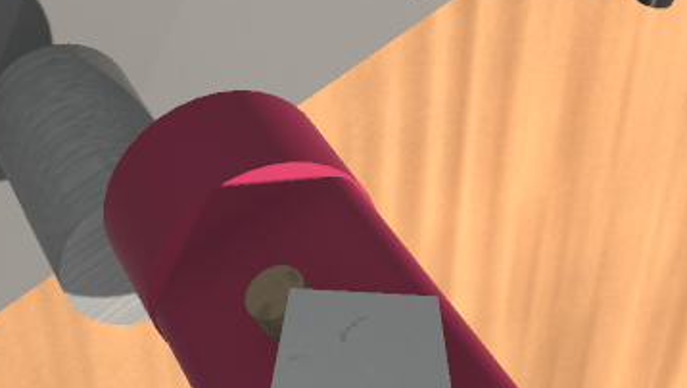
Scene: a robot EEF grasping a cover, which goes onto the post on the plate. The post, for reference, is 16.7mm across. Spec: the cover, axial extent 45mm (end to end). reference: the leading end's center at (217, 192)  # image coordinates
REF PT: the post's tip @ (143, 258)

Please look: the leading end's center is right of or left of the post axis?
Right

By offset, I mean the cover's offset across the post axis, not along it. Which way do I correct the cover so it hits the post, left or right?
left

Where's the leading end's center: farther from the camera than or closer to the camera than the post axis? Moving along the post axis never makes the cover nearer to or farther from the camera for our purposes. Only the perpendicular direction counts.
Closer

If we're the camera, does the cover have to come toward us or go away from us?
away from us

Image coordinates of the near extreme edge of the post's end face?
(106, 202)

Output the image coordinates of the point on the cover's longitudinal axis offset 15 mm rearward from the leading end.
(279, 286)

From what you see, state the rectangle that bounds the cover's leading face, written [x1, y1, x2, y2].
[102, 88, 323, 286]

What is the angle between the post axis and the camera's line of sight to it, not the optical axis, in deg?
42°

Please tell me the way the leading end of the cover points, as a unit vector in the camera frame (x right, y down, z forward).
[-0.46, -0.65, 0.61]

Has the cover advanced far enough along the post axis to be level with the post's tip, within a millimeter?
Yes

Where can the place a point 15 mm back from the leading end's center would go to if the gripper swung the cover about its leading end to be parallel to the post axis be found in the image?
(279, 286)

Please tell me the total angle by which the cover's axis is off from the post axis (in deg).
0°
